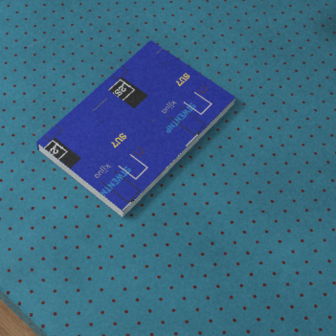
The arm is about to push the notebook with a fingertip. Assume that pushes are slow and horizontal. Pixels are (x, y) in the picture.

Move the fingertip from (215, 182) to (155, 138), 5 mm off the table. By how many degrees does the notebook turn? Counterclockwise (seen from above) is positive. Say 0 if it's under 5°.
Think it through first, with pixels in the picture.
In the picture, it goes mostly left.
The center of mass is at (137, 123).
The push's line passes through the center of mass.
Pushing left, through the center of mass, slides it with almost no turn.
Answer: 0
